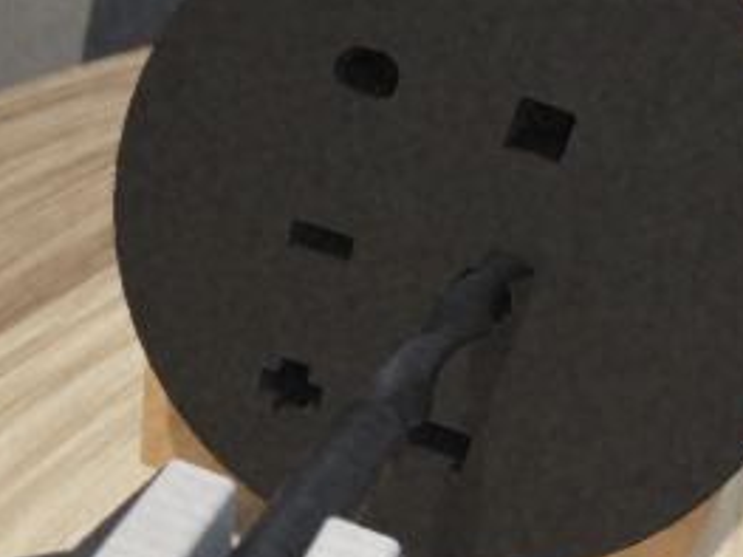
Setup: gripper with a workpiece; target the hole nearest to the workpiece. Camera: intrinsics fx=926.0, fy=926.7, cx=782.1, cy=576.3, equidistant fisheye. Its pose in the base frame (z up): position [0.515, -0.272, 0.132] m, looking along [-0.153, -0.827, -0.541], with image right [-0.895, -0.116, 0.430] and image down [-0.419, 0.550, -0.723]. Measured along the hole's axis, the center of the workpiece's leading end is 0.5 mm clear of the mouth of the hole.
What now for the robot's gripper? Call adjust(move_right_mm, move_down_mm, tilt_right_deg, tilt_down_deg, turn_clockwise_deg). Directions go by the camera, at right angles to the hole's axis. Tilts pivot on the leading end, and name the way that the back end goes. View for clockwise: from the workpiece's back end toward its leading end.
adjust(-5.4, 5.5, 6, -3, 0)
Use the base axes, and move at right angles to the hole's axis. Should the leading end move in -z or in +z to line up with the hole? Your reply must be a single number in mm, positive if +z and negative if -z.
-7.3
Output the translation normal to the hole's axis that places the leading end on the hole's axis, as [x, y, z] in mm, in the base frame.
[2.5, 0.4, -7.3]
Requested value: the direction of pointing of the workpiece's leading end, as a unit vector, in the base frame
[0.09, -0.99, 0.10]
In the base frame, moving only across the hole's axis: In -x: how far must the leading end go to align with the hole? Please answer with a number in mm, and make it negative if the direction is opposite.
-2.5
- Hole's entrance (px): (480, 299)
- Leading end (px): (509, 263)
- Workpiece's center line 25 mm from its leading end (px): (444, 340)
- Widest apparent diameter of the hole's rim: 62 px
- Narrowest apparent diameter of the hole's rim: 57 px
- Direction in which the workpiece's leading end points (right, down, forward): [0.08, -0.65, 0.75]
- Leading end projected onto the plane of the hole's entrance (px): (510, 262)
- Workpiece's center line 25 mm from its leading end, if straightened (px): (461, 328)
